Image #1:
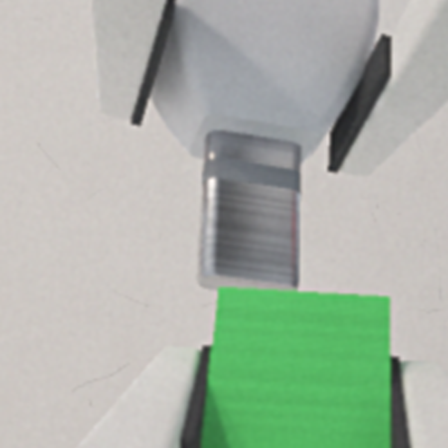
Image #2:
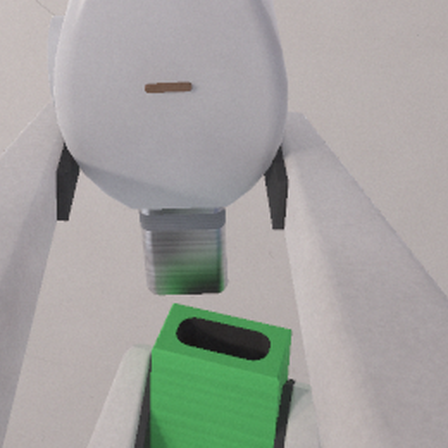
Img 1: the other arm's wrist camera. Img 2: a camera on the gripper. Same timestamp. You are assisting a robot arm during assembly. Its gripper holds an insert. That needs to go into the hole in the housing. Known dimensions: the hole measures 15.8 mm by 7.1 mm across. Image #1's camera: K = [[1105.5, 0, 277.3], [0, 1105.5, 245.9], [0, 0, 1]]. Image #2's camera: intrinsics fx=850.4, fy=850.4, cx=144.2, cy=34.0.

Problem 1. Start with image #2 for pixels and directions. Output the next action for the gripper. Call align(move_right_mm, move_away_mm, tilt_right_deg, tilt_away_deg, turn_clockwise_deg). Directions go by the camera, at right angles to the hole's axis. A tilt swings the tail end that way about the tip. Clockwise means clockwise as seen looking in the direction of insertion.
align(6.3, -5.9, 4, 7, 16)
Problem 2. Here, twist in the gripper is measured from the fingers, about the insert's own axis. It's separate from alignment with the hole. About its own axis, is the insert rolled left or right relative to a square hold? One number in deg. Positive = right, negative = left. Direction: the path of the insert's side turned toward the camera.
0
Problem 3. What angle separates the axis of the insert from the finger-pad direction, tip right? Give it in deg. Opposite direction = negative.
+5
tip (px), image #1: (247, 287)
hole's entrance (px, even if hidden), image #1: (302, 314)
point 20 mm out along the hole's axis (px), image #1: (309, 187)
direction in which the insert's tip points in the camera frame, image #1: [-0.02, 0.90, -0.43]
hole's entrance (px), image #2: (222, 338)
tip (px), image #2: (187, 283)
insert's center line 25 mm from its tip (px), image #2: (179, 167)
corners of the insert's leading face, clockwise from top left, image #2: (149, 274), (225, 272), (226, 293), (148, 295)
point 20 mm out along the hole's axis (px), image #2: (227, 239)
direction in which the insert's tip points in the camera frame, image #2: [0.08, 0.87, 0.48]
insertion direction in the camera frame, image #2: [0.00, 0.92, 0.38]
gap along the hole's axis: 6.0 mm
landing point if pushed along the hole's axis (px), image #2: (186, 311)
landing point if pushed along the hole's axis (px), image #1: (244, 326)
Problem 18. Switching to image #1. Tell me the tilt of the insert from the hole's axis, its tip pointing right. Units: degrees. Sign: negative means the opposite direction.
+2
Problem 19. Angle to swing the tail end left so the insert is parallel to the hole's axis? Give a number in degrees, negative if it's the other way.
-2
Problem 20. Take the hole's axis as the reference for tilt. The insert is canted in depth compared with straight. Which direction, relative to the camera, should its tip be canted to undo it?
Toward the camera
